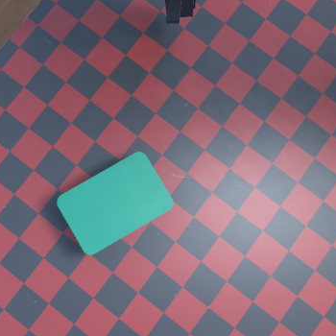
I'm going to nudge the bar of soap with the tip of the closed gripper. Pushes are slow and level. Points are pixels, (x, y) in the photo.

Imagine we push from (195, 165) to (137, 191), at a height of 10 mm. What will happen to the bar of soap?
It slides along with almost no turn.
